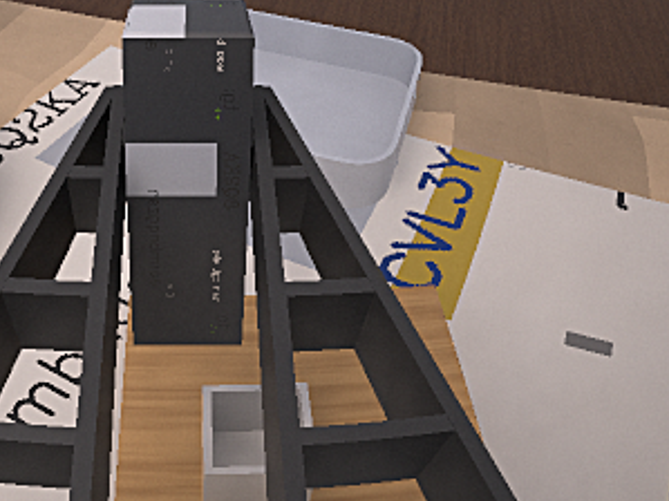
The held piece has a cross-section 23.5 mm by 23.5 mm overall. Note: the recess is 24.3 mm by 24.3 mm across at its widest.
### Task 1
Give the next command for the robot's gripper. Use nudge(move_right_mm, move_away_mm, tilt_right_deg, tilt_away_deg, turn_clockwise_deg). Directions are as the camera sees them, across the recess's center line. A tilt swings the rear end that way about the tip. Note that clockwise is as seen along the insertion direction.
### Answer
nudge(19.0, -5.1, 1, -11, 0)
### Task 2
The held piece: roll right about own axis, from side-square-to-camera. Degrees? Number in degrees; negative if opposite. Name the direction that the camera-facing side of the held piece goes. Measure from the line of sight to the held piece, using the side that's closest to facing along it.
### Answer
0
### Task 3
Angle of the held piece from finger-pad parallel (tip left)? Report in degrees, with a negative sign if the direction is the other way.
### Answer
0
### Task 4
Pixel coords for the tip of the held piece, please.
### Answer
[187, 315]
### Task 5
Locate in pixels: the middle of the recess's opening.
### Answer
[258, 427]
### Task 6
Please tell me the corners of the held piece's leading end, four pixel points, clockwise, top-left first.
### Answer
[142, 286], [232, 286], [237, 345], [137, 345]
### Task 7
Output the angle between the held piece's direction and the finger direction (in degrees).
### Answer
111
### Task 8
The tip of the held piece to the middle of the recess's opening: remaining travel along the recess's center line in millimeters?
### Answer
41.4 mm
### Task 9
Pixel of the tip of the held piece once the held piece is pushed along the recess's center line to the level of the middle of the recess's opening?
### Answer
[187, 408]
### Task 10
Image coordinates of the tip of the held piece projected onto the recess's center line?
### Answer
[270, 336]
